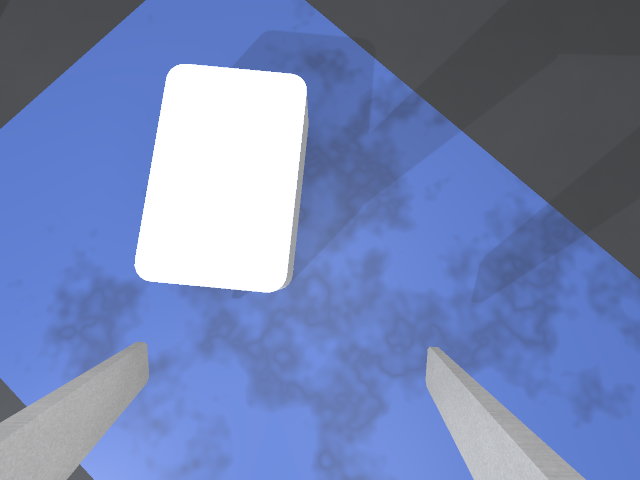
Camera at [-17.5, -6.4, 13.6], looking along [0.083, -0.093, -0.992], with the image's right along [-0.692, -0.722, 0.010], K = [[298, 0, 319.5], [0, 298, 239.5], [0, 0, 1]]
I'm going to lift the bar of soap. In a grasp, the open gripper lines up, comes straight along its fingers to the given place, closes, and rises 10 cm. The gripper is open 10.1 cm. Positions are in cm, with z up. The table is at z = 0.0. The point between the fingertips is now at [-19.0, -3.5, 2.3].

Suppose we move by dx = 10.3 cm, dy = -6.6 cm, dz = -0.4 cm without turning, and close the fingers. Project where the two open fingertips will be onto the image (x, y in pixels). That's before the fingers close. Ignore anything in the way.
[117, 61] and [355, 67]

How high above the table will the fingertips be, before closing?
2.0 cm

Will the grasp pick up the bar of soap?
No

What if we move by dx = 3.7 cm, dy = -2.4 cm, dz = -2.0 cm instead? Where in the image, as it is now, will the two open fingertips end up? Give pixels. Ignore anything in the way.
[160, 246] and [387, 250]
